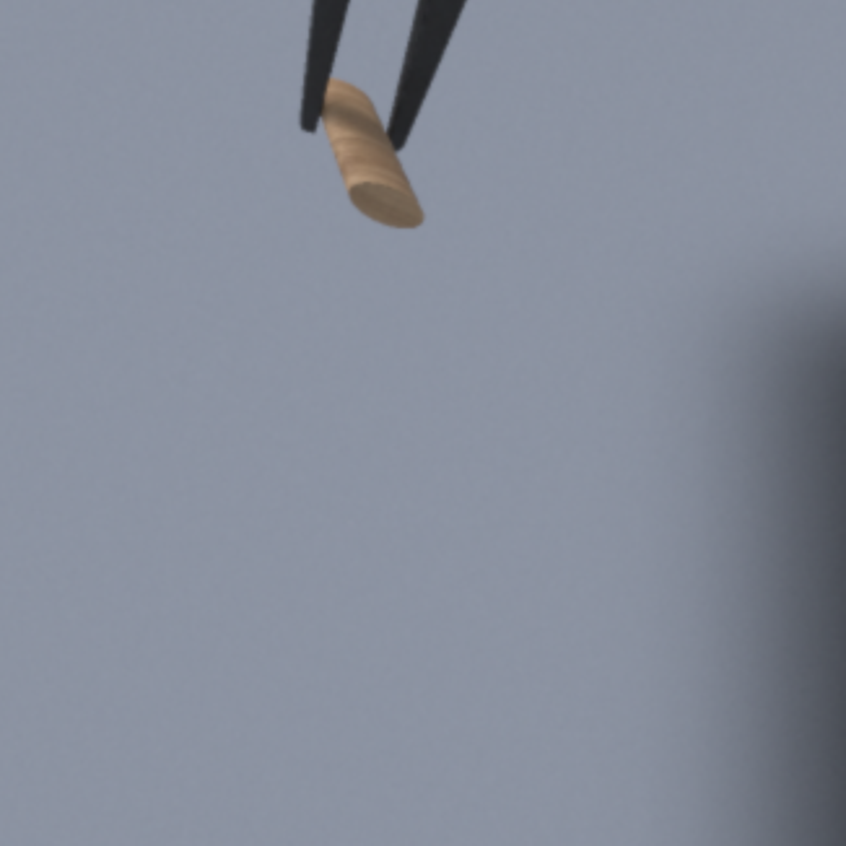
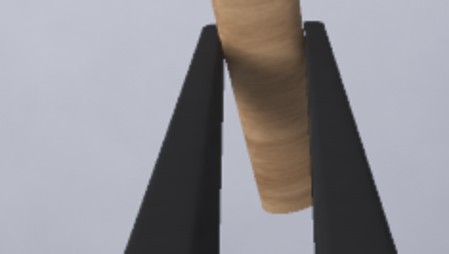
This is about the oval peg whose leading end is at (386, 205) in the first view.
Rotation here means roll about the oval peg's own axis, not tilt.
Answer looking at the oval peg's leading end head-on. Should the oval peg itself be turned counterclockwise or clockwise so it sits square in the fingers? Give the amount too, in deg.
Counterclockwise, 12.3 degrees
